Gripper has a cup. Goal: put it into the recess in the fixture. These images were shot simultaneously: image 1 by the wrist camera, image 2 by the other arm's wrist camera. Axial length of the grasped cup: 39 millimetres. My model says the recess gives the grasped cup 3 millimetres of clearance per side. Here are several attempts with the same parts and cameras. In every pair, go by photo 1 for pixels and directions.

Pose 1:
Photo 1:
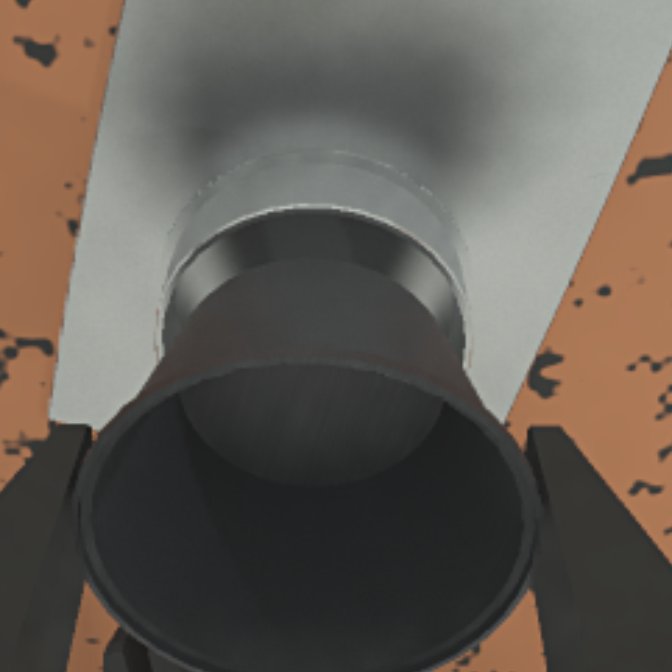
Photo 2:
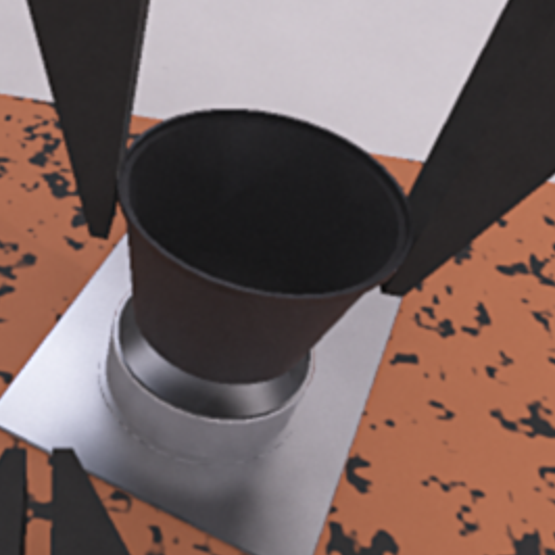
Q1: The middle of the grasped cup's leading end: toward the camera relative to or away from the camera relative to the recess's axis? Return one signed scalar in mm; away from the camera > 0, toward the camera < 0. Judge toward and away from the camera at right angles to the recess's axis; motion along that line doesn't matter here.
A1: 0.0

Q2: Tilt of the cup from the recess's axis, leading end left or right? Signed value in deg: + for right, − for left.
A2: 0

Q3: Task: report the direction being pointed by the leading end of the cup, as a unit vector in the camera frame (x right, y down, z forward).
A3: [0.00, -0.53, 0.85]

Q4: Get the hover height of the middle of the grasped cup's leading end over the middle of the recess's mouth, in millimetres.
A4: 9.3 mm

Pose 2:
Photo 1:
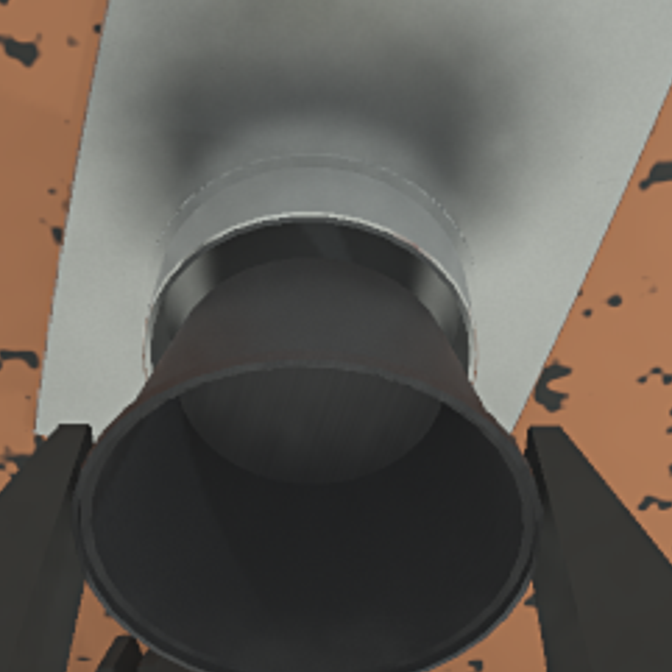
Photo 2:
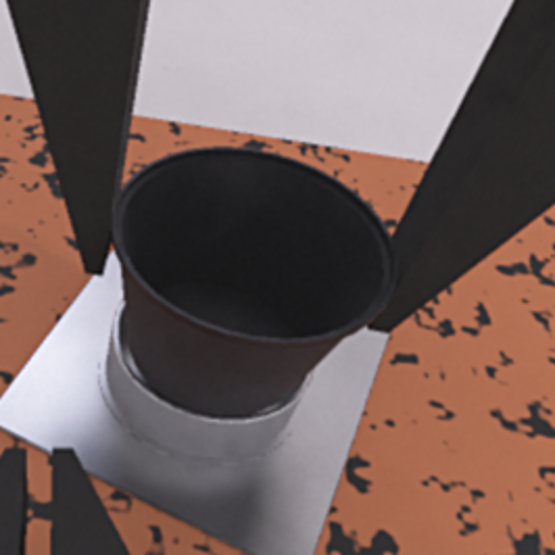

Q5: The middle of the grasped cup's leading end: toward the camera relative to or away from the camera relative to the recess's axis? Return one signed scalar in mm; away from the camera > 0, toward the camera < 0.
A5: 2.8

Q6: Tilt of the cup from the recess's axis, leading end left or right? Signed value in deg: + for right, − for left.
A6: 0

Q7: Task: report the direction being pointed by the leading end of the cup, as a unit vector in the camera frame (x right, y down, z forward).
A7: [-0.01, -0.55, 0.84]

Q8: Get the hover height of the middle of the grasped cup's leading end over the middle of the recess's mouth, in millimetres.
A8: 0.3 mm

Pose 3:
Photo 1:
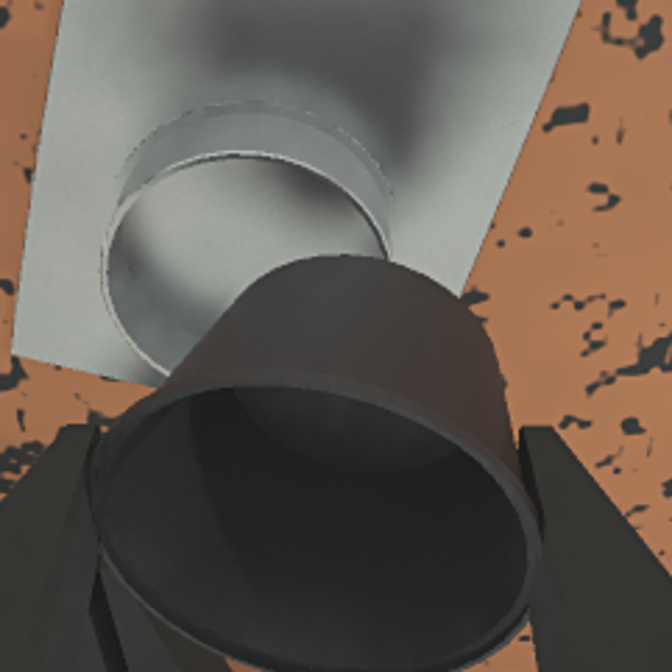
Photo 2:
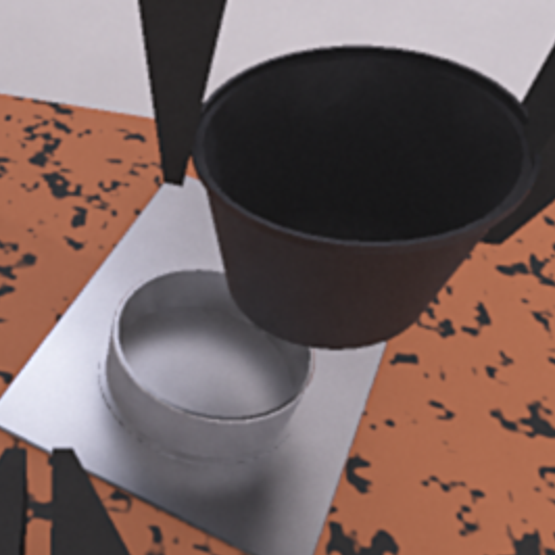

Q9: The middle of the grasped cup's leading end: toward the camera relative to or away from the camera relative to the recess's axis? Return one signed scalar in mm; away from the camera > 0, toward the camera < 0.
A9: -2.6

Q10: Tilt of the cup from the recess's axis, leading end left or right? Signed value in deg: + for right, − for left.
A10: 10

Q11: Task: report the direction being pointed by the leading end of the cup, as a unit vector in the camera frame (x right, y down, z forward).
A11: [0.18, -0.60, 0.78]

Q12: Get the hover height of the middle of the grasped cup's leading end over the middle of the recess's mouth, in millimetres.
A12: 27.7 mm
